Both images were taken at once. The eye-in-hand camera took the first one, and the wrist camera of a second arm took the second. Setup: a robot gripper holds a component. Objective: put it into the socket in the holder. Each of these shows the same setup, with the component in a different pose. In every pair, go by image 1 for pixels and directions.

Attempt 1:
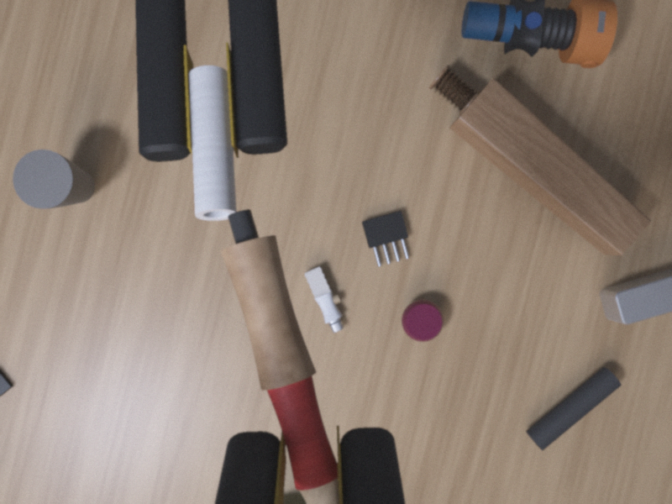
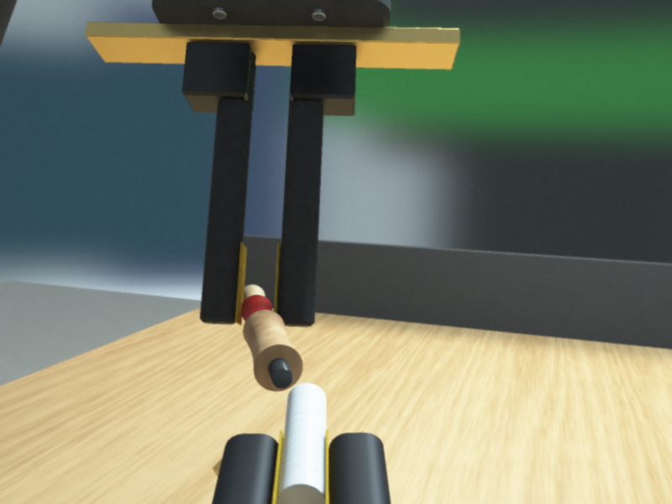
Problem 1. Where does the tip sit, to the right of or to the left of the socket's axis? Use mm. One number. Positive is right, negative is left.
5.2
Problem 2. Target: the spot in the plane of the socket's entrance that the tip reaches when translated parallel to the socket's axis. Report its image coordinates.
(238, 206)
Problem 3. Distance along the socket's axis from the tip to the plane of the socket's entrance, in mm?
1.5 mm

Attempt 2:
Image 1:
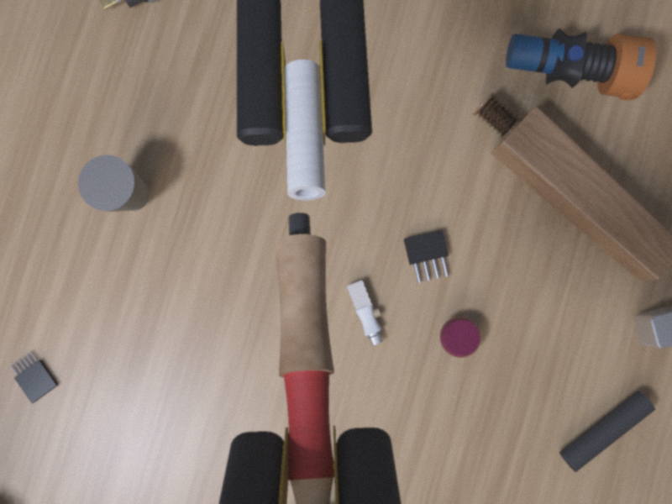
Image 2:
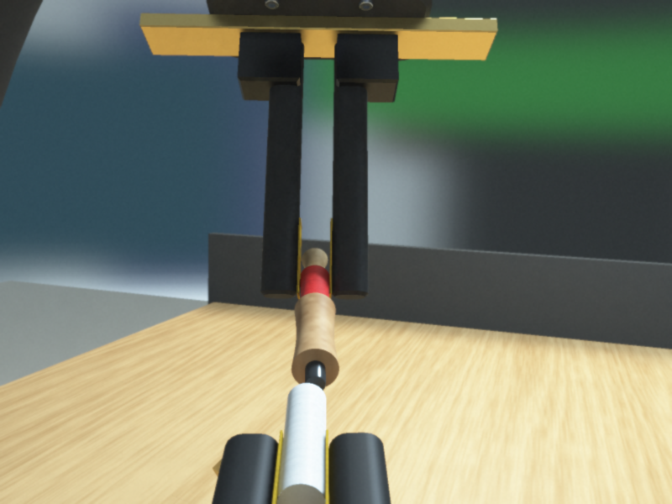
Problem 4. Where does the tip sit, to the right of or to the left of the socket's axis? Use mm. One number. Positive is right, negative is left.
-2.1
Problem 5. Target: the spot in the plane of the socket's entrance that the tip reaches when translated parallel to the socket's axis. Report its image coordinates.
(298, 193)
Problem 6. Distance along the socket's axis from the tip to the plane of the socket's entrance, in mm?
6.3 mm
